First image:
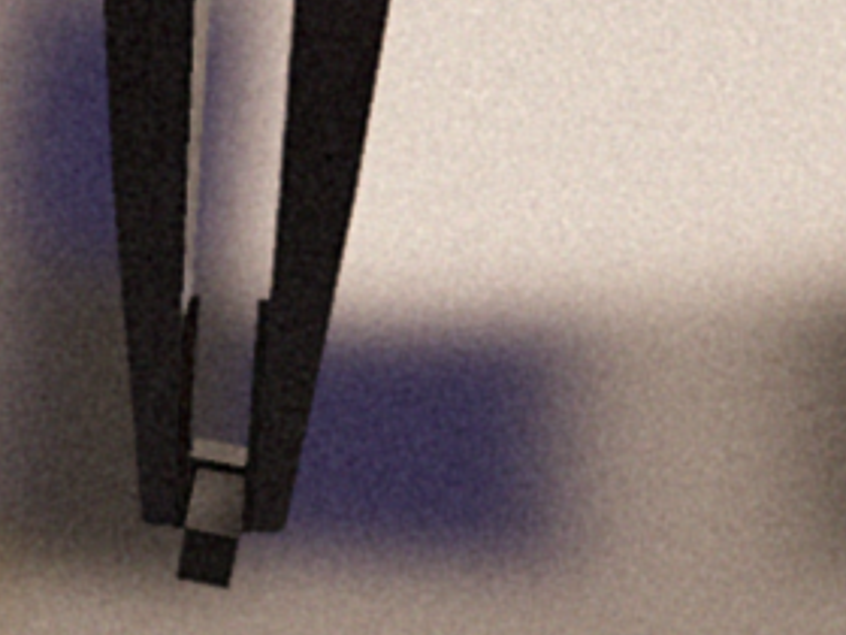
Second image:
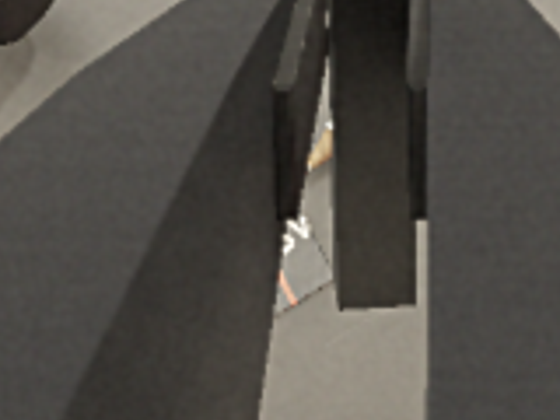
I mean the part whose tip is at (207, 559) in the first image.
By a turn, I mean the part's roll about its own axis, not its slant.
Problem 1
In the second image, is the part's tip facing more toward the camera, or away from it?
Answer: Away

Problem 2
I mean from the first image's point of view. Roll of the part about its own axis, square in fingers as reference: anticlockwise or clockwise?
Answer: Clockwise
